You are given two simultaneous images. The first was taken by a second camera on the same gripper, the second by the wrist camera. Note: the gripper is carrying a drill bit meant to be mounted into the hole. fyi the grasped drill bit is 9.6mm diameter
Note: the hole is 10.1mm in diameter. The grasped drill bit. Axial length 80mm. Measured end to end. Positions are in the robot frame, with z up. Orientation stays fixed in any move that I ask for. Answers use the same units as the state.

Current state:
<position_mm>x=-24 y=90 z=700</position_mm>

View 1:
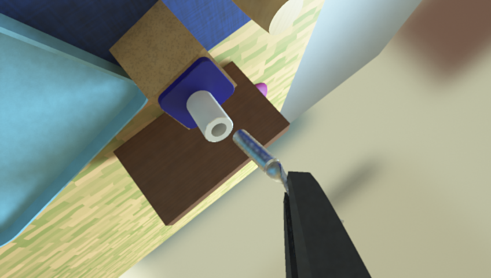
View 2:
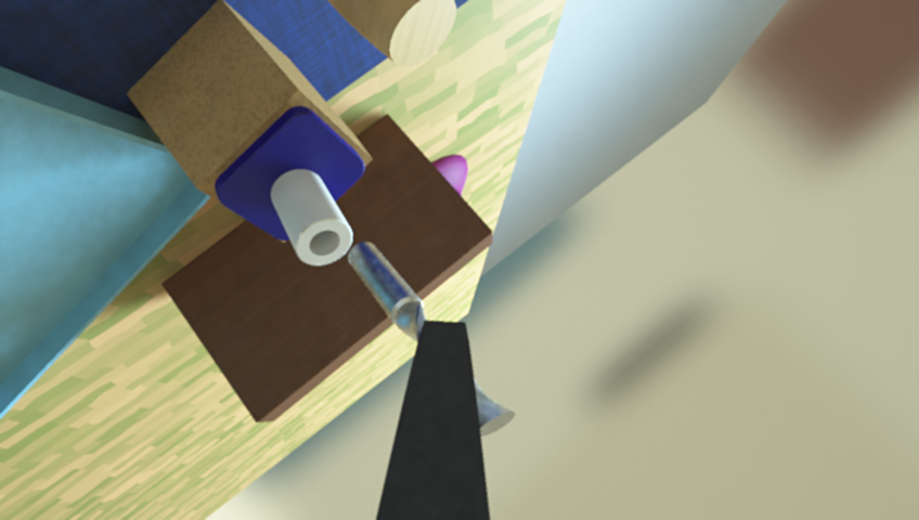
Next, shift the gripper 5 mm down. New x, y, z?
x=-24 y=90 z=695
